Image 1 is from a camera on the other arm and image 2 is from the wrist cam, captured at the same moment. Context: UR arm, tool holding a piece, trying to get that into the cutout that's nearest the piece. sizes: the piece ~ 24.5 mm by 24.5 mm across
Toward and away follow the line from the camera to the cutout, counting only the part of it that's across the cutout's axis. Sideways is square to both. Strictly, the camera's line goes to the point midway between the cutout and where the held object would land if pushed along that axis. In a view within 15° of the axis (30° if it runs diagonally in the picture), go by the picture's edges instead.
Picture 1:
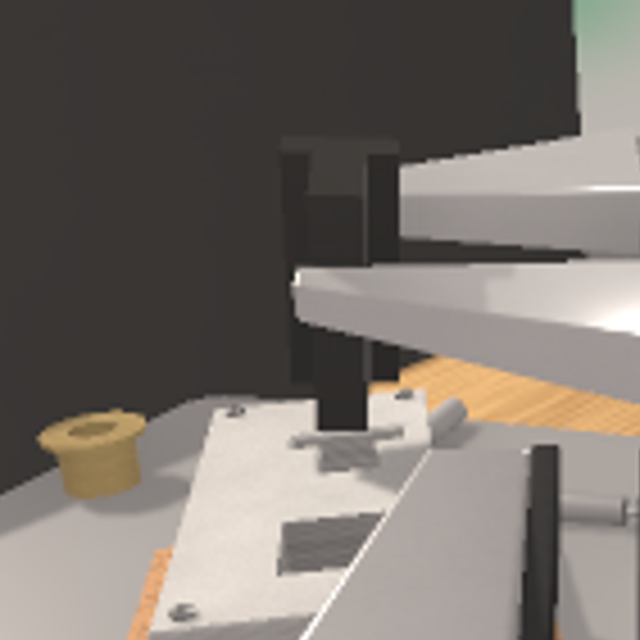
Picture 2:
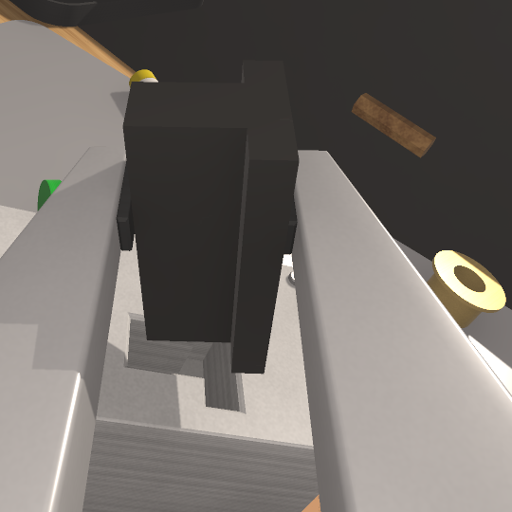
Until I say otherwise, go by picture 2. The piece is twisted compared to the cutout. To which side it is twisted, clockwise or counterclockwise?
Clockwise
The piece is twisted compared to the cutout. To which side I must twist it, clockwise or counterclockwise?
Counterclockwise
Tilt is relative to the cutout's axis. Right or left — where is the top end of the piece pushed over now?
It is pushed over to the left.
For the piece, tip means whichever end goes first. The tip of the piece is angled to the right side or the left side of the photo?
It is angled to the right side.
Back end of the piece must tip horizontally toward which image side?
Right
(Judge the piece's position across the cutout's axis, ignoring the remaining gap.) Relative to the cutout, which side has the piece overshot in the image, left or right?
Right
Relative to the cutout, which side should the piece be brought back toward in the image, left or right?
Left
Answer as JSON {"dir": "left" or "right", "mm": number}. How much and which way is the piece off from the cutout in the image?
{"dir": "right", "mm": 1.0}
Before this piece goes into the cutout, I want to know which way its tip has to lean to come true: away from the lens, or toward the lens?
Toward the lens
